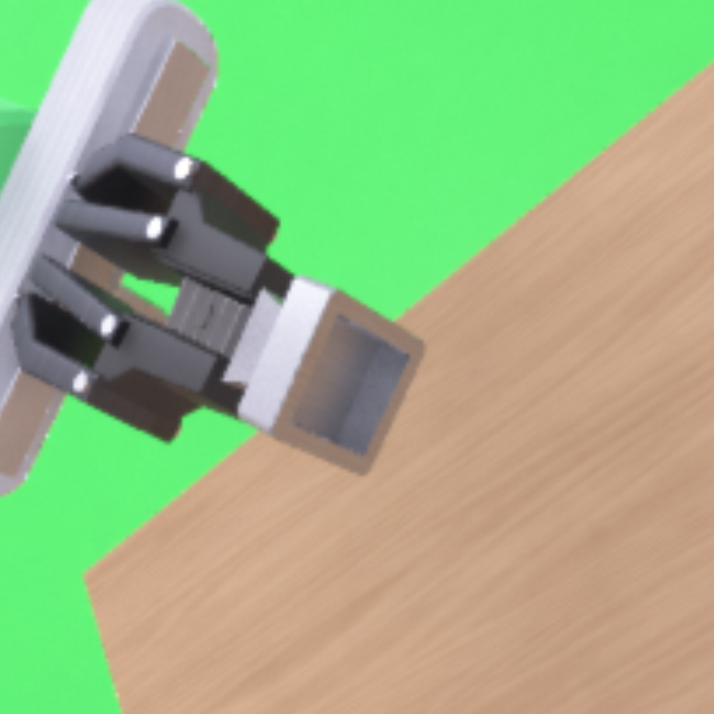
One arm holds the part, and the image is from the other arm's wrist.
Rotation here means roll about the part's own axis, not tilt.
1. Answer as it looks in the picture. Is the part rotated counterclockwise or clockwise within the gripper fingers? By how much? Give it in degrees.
4.4° counterclockwise
